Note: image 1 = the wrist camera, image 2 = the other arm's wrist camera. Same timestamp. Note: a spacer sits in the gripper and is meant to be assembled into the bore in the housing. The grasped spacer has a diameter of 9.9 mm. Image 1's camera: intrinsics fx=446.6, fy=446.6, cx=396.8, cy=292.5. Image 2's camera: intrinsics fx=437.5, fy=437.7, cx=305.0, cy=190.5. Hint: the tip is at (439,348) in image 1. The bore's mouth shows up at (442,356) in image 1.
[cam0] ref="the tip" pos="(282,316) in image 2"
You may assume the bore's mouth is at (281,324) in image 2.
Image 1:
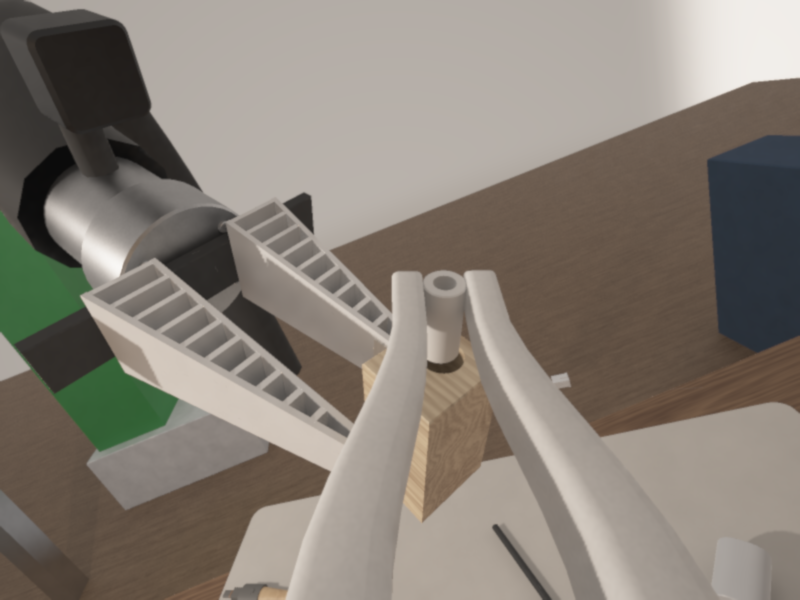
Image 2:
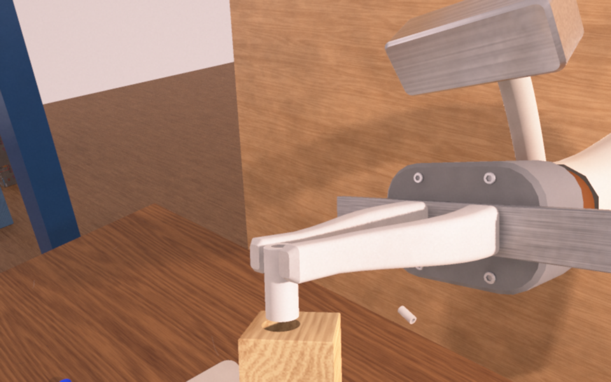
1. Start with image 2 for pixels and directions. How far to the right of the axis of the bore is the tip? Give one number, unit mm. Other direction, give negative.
0.5
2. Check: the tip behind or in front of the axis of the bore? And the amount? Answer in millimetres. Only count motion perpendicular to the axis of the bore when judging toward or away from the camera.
in front, 0.7 mm
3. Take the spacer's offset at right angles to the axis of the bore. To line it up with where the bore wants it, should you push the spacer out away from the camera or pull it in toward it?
Push out
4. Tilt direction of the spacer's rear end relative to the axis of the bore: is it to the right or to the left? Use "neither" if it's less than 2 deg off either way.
neither
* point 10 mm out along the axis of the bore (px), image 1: (444,328)
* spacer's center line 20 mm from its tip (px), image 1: (444,287)
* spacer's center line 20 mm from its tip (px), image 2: (280,250)
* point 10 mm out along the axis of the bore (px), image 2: (280,291)
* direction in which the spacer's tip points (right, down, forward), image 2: [0.03, 1.00, 0.06]
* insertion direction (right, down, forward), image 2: [0.03, 1.00, 0.06]
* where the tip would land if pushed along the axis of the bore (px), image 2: (282,325)
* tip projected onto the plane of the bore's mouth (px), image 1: (438,356)
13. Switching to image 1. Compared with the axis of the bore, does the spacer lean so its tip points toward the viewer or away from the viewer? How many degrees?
0 deg
